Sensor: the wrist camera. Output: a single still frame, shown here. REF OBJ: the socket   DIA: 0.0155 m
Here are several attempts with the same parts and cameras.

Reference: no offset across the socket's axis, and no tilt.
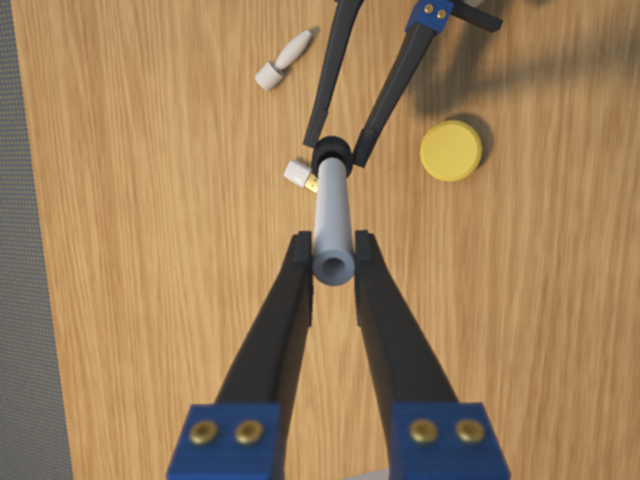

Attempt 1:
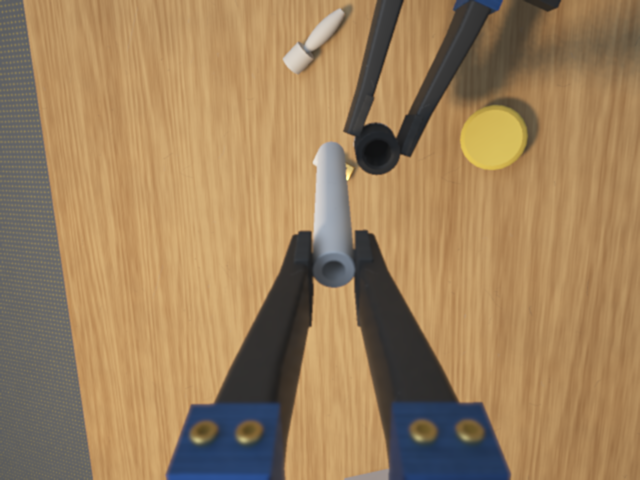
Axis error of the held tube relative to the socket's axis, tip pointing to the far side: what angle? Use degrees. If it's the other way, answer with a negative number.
-3
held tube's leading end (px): (331, 154)

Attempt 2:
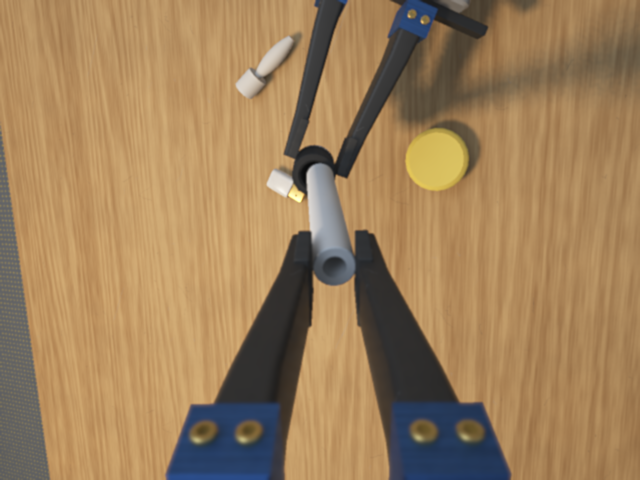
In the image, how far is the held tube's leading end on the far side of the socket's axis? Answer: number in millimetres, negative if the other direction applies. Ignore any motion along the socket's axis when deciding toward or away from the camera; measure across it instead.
0.5
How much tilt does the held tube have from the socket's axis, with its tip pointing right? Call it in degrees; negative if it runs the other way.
-2
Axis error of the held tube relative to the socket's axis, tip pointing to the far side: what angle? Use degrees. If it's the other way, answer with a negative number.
1
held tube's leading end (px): (320, 176)

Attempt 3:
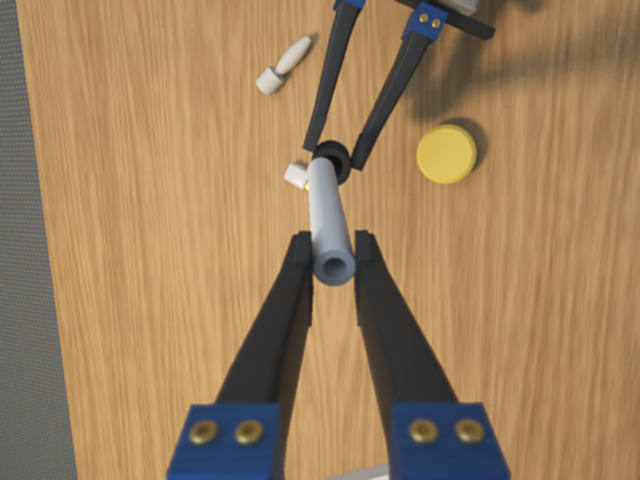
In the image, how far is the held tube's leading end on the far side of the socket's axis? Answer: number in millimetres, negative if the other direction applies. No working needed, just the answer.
-5.0
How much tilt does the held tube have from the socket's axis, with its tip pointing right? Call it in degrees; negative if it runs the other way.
-3
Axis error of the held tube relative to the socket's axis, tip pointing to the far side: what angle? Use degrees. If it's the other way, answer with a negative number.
0
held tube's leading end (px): (320, 170)

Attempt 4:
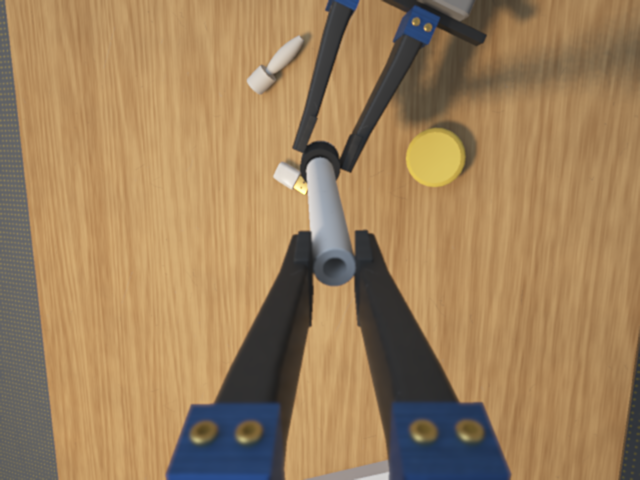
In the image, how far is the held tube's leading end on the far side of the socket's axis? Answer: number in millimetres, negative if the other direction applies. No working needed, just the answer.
-5.5
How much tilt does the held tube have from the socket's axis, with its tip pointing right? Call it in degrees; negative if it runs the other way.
-3
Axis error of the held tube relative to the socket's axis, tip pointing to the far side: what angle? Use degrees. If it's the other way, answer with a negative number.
0
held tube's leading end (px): (319, 170)

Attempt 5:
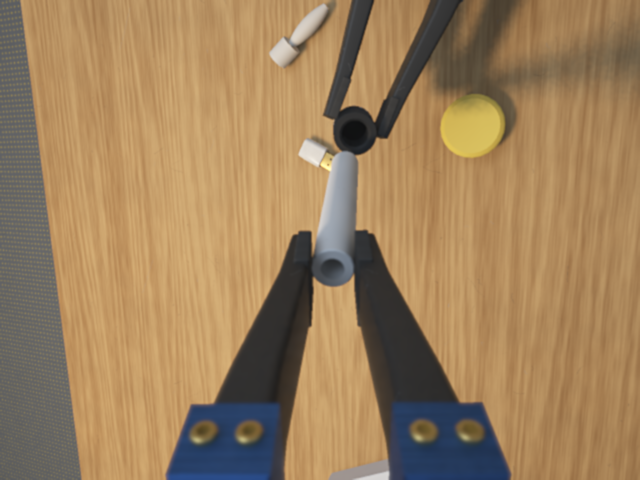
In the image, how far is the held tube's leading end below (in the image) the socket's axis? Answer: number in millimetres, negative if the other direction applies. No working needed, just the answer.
14.6
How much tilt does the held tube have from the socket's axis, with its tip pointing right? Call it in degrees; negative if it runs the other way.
4
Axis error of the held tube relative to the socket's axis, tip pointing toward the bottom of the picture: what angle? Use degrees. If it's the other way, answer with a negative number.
-2
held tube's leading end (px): (345, 164)

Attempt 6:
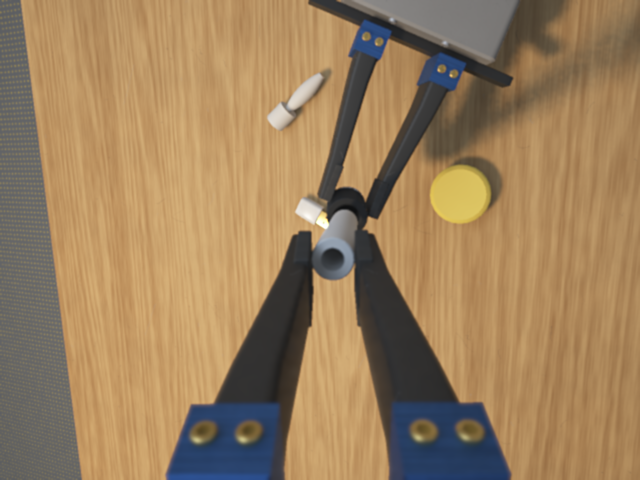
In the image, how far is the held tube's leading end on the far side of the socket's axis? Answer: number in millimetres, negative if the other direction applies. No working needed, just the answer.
-1.8
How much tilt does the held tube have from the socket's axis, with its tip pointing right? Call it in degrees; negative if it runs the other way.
2
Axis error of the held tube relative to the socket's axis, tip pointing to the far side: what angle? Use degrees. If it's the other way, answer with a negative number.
16
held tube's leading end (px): (344, 222)

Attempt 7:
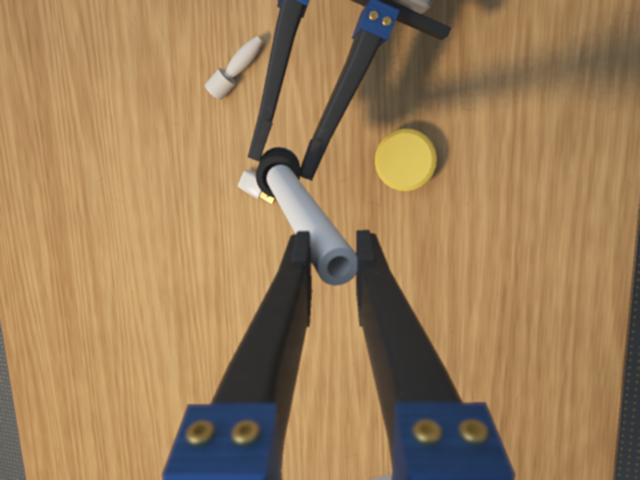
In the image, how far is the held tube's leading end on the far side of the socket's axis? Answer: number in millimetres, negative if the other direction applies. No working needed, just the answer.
-0.6
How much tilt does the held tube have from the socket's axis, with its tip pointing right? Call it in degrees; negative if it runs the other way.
-12
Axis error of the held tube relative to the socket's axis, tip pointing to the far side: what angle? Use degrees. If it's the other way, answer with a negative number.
4
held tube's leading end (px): (280, 178)
